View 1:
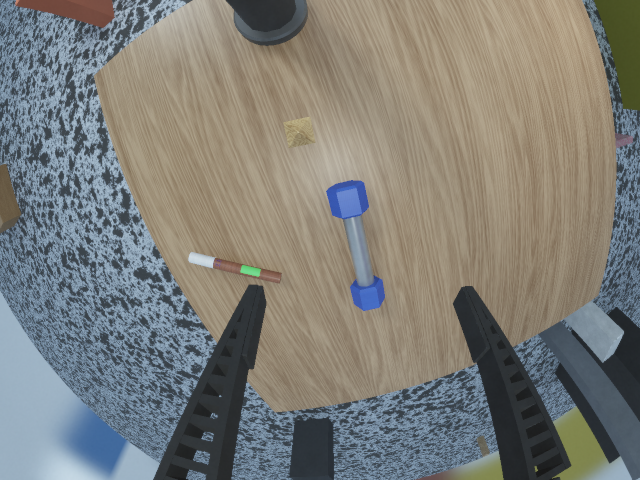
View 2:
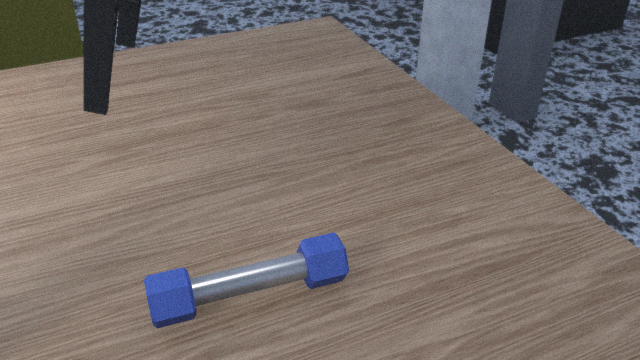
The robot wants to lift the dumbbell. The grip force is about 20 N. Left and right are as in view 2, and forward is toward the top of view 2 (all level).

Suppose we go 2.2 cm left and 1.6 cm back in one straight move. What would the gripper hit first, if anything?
Nothing
